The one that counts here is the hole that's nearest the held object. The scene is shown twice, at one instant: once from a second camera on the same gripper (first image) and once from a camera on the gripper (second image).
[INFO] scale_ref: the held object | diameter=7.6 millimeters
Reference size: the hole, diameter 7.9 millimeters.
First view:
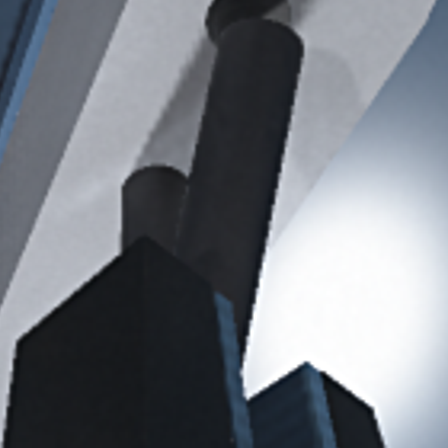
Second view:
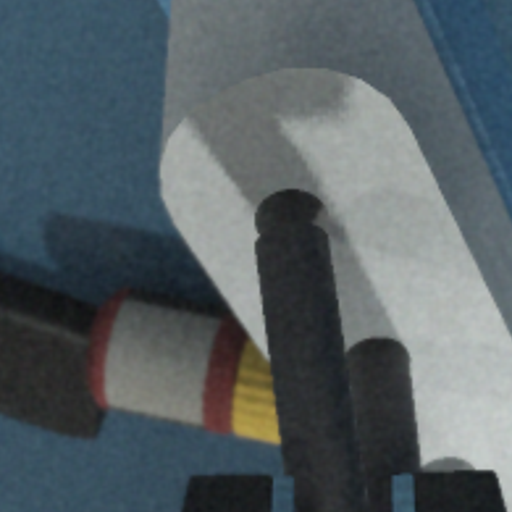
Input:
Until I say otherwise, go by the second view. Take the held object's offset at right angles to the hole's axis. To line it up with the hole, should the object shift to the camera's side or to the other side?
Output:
the other side
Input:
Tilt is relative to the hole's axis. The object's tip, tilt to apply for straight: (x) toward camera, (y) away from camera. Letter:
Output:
y
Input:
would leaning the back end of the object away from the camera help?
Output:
no
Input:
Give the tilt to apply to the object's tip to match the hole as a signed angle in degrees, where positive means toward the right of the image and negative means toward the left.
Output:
+5°
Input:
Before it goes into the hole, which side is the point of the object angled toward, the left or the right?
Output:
It's angled toward the left.
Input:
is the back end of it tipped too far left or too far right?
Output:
right
